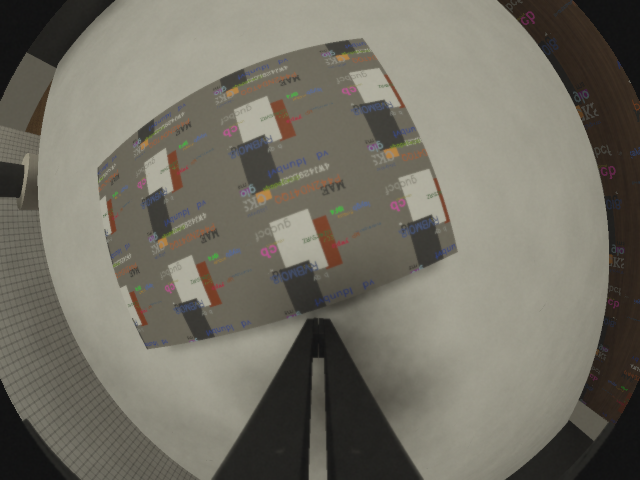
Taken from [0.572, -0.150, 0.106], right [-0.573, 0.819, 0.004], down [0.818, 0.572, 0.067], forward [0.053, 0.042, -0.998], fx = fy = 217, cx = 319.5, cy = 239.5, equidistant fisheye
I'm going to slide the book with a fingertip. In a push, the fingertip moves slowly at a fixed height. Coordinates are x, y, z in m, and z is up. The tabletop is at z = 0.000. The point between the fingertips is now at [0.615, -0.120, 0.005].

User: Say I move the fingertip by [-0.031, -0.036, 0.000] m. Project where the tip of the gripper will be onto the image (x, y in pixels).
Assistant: [293, 239]

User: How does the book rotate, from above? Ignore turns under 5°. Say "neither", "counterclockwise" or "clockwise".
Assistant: counterclockwise

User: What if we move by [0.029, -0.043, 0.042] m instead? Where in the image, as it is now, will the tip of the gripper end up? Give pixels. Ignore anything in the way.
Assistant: [183, 363]
